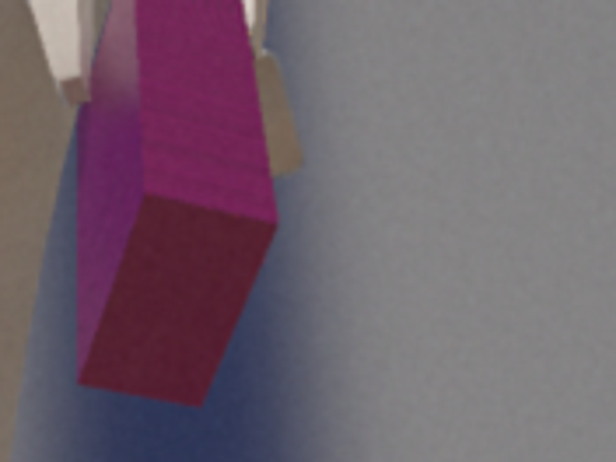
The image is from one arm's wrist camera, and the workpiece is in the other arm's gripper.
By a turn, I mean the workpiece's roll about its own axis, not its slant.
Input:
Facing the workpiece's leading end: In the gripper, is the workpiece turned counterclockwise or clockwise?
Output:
clockwise
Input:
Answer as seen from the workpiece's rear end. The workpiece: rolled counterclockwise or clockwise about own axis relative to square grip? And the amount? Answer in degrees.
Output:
32° counterclockwise
